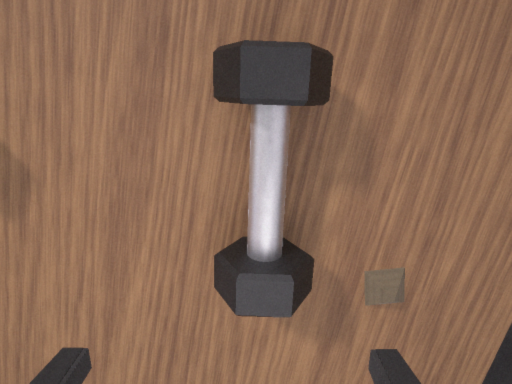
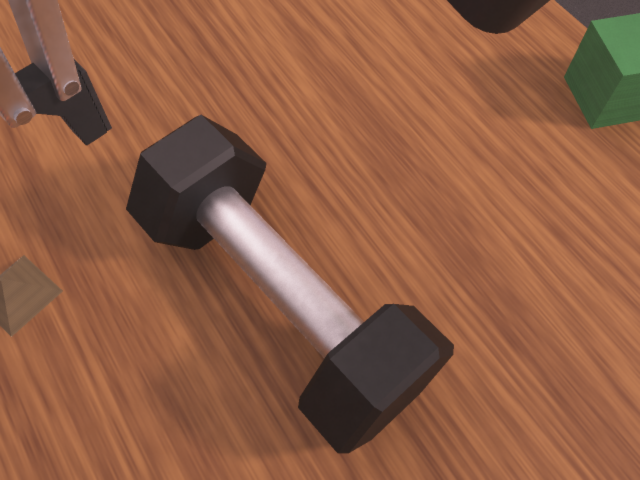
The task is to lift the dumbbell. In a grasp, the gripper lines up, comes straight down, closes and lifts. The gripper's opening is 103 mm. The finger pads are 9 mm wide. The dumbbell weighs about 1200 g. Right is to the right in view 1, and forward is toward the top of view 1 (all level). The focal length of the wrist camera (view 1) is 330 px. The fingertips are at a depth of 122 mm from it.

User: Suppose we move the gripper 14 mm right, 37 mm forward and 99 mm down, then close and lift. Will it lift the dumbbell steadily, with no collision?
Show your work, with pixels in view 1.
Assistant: Open fingertips: [181, 187] and [346, 188]
Their height above the table: 38 mm
Way in: clear.
The fingers overlap it by 5 mm from their tips.
They meet a corner or a slope.
That's too steep for friction to hold.
Answer: No.

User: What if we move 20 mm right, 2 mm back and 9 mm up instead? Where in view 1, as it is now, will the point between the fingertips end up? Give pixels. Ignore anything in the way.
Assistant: [284, 381]

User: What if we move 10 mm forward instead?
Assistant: [229, 336]
